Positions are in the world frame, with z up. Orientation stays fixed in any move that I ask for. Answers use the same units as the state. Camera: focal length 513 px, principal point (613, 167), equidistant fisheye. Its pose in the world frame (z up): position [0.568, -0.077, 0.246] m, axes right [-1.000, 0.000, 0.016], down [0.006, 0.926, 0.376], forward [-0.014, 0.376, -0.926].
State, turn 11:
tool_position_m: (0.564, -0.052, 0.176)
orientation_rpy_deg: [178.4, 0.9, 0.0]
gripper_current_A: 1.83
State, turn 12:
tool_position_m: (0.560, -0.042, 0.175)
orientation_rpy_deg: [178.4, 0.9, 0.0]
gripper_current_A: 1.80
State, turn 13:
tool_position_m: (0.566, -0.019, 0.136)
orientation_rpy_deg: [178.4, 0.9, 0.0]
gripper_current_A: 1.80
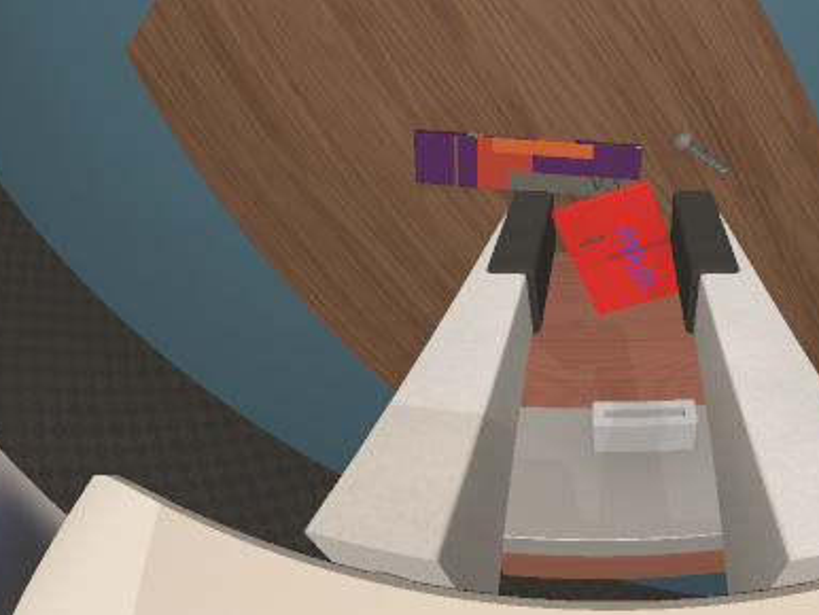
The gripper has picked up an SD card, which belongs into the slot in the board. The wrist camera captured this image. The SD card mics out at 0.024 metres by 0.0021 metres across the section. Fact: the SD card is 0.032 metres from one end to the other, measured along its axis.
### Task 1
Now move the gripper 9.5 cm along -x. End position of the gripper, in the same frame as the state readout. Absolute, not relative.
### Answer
(0.471, -0.019, 0.136)
